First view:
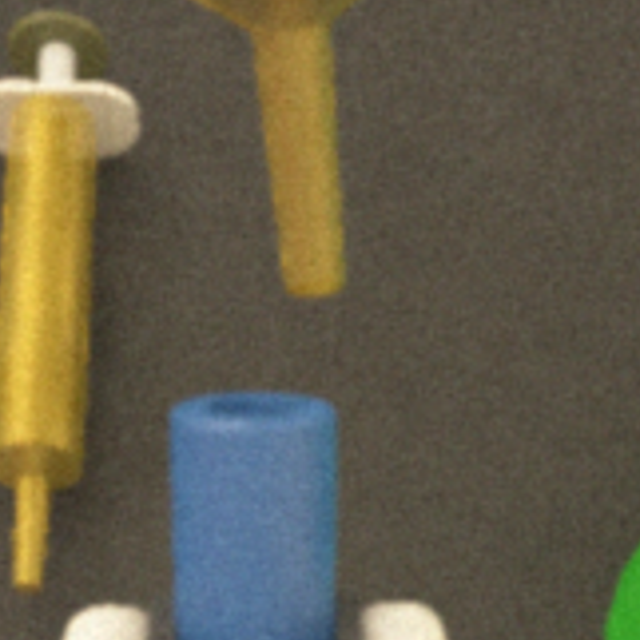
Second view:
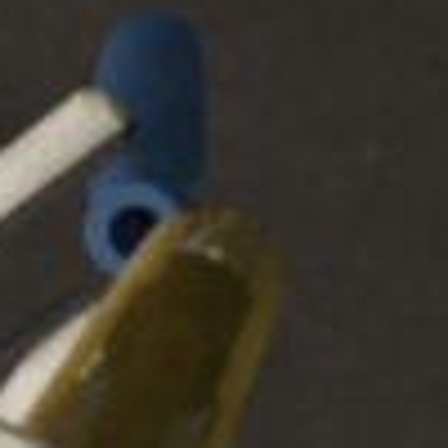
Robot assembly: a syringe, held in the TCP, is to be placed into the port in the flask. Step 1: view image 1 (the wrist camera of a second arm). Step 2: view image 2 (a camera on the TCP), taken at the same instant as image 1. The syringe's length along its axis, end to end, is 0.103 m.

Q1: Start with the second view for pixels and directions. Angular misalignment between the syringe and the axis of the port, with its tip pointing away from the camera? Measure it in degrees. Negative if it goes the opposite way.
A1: 0

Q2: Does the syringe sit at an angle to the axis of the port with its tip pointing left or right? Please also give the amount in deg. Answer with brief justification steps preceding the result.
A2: Tip at (234, 228)
50 mm back along its center line: (145, 400)
If it were straight, that would be at (249, 407)
The difference has a component of 104.2 px left
At about 13.12 px/mm, that's 104.2 / 13.12 = 7.9 mm
Its rear end leans asin(7.9 / 50) = 9° that way, so its tip points right
Answer: Right, 9°

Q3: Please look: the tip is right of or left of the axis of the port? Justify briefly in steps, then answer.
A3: Tip at (234, 228), port at (135, 233)
Gap along the axis ≈ 6.5 mm
Pushed straight in, it lands at (232, 212)
Its miss has a component of 97.2 px right
Scale that way ≈ 9.45 px/mm
Offset = 97.2 / 9.45 = 10.3 mm
Answer: Right
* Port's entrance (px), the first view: (253, 407)
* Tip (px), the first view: (315, 288)
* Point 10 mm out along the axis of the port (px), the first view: (251, 249)
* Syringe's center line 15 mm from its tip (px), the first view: (293, 61)
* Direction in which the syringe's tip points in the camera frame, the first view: [0.10, 0.90, 0.43]
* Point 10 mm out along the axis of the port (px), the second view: (132, 260)
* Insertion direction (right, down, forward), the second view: [0.06, -0.43, 0.90]
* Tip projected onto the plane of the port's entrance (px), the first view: (315, 381)
